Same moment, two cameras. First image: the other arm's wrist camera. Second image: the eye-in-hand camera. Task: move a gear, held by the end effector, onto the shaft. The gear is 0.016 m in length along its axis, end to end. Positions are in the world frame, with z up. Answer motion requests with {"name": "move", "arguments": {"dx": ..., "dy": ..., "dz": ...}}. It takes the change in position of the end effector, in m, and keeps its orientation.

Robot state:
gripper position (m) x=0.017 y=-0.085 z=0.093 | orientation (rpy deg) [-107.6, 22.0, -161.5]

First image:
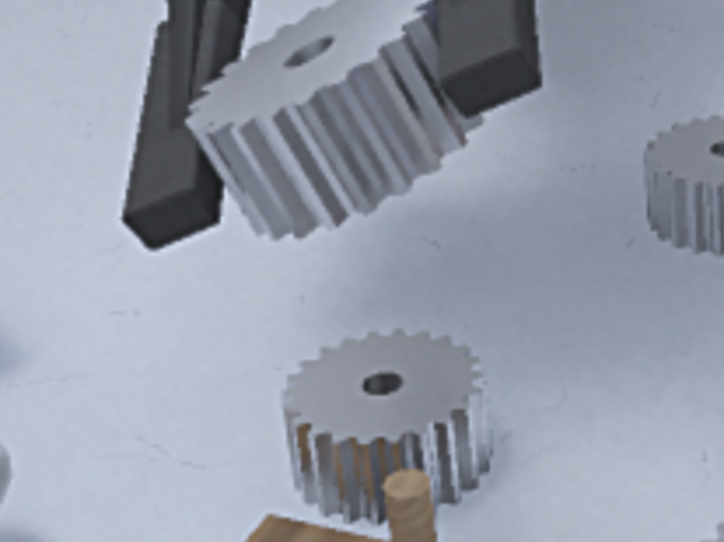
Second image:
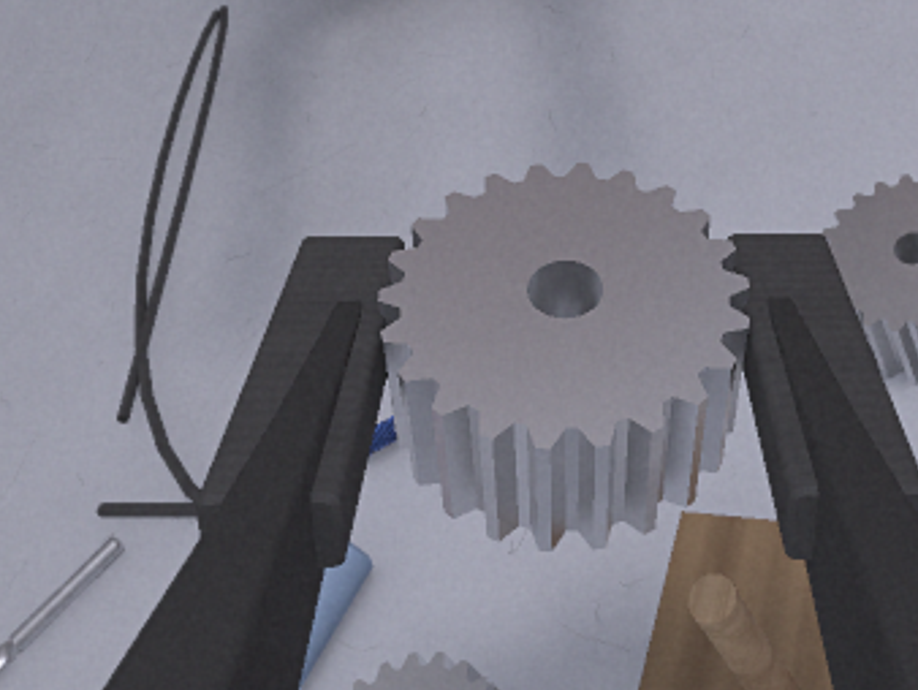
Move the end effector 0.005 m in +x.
{"name": "move", "arguments": {"dx": 0.005, "dy": 0.000, "dz": 0.000}}
